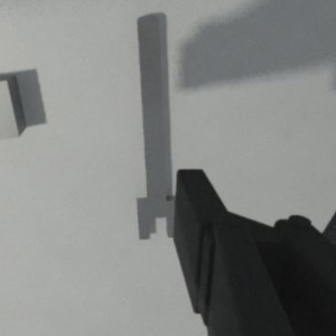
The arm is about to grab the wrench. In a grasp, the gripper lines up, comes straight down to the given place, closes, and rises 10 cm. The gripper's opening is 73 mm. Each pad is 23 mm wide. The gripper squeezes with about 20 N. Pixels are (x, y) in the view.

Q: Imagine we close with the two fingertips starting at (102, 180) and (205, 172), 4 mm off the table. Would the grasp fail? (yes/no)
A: no
